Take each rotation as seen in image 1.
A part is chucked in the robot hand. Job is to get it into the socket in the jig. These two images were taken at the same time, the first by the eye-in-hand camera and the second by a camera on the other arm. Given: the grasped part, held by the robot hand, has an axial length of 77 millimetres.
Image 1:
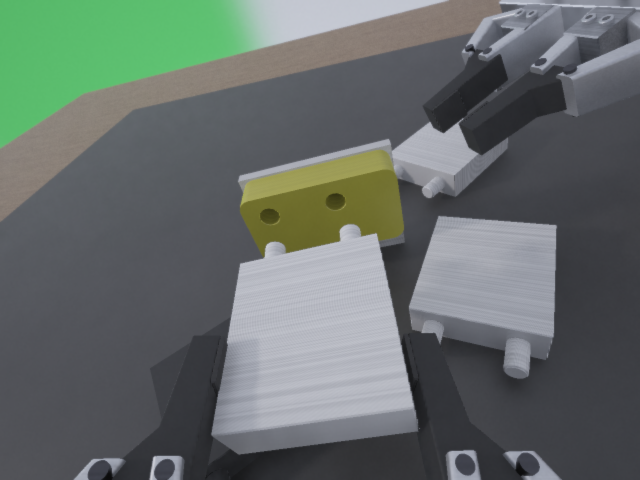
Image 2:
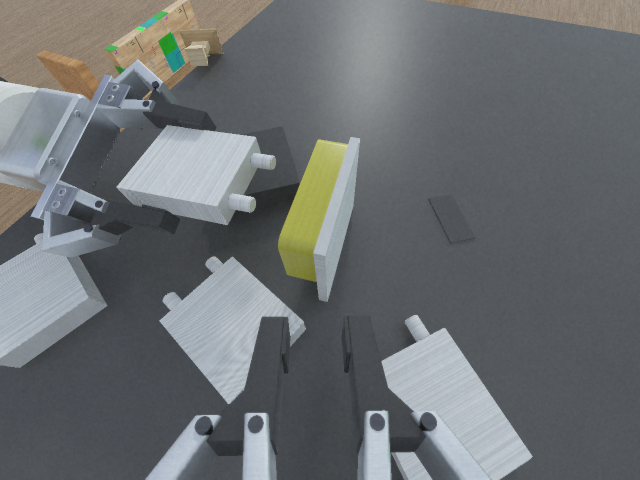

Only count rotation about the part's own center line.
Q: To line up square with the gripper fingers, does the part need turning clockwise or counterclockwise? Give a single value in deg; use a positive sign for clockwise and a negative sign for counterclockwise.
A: 16
